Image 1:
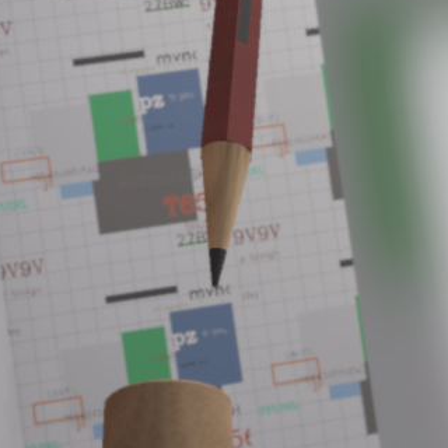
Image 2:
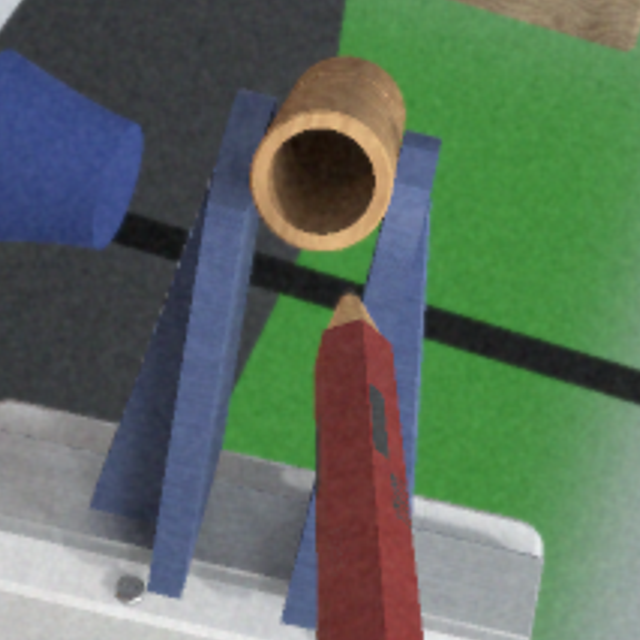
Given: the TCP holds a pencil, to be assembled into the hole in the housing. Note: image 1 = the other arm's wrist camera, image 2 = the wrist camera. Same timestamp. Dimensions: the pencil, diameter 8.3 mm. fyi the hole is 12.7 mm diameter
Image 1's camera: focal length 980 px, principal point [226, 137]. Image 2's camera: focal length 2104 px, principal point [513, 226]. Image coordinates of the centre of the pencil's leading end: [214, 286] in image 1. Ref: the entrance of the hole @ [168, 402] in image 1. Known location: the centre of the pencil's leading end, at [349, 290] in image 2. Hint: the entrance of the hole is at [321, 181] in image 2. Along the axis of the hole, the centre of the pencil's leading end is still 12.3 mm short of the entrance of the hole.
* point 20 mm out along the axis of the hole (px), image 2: [308, 214]
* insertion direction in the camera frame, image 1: [0.03, 0.82, -0.58]

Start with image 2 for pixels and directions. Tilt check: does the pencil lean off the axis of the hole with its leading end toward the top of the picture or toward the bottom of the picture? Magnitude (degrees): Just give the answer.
7° up
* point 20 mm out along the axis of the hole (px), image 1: [169, 266]
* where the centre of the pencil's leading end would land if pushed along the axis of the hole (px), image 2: [354, 266]
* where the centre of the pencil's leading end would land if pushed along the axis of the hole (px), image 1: [216, 376]
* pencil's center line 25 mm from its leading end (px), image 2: [354, 374]

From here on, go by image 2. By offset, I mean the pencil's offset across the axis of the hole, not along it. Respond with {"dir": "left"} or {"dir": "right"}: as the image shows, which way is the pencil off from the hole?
{"dir": "right"}

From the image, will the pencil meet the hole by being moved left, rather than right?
Yes

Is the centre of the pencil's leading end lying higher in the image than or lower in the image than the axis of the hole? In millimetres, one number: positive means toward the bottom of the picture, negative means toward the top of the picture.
10.1
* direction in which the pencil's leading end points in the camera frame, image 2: [-0.09, -0.31, 0.95]

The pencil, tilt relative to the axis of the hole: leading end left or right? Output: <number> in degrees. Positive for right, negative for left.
-4

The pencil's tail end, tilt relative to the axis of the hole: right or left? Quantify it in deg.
4° right
